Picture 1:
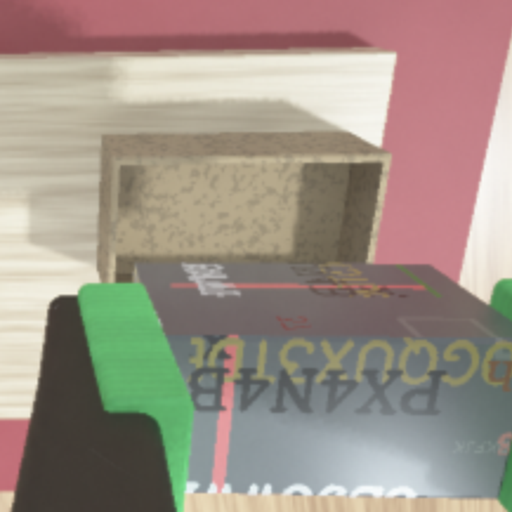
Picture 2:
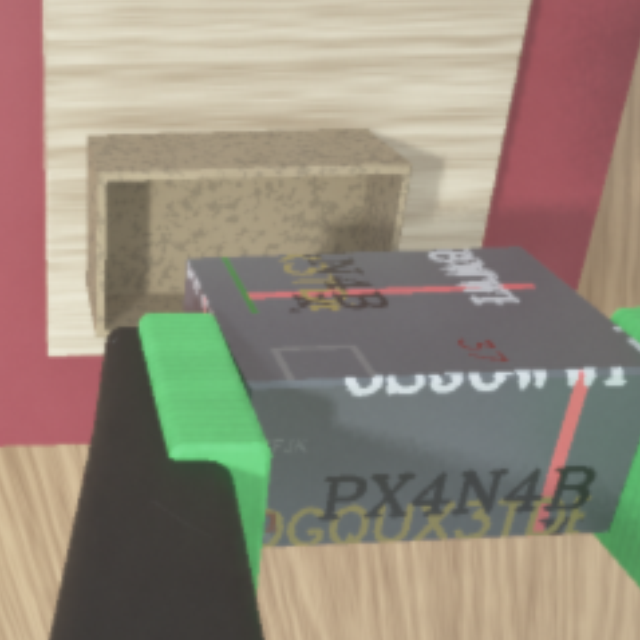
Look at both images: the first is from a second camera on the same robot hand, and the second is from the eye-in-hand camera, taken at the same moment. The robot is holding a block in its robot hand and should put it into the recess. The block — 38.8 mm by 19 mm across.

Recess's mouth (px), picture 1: (243, 233)
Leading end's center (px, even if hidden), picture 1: (271, 329)
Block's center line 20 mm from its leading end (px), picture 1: (307, 383)
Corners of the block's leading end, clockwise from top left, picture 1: (137, 265), (423, 266), (400, 390), (130, 387)
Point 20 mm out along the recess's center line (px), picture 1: (272, 268)
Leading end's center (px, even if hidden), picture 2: (341, 325)
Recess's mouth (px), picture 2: (248, 255)
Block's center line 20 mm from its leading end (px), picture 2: (399, 408)
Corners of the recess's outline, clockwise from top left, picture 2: (106, 181), (403, 173), (379, 323), (103, 330)
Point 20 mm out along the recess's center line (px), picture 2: (277, 304)
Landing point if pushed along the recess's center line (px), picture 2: (274, 230)
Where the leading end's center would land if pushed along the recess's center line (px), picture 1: (220, 254)
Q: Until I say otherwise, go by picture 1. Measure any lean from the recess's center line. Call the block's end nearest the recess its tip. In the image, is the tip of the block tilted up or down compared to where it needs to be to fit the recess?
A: down
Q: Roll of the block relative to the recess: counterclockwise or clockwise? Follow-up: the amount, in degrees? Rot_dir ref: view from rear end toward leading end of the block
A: 0 degrees
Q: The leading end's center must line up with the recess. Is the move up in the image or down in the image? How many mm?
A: 3.8 mm up
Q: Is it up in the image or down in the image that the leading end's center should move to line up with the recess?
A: Up
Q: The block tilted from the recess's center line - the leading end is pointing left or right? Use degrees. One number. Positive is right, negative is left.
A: 2
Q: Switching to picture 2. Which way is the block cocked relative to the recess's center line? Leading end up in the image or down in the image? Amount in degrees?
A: 2 degrees up
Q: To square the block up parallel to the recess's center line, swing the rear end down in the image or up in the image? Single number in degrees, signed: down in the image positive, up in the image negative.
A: -2
